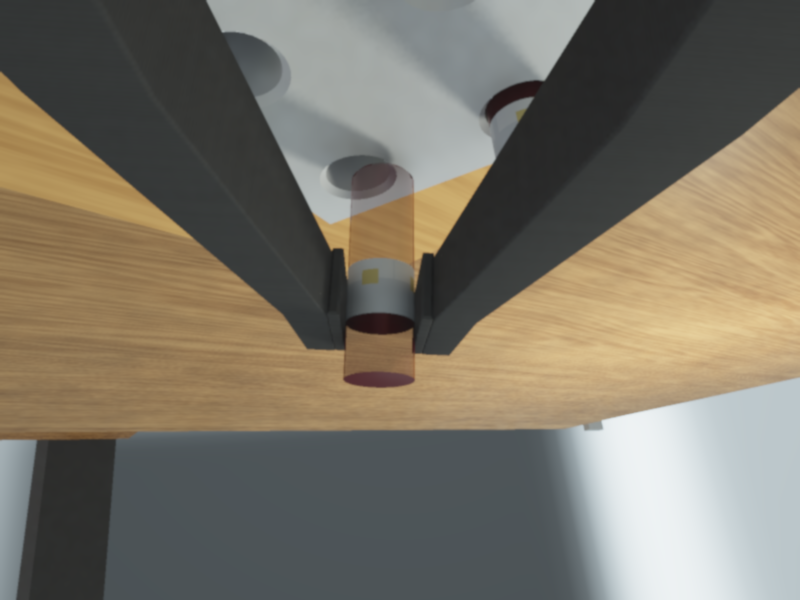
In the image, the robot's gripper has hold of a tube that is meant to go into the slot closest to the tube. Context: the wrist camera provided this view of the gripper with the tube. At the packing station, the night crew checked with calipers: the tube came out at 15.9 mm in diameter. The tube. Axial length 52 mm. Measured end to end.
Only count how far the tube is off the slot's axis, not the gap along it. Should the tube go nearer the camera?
No
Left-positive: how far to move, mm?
6 mm
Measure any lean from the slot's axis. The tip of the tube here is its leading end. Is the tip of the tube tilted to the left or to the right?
The tip is tilted to the right.
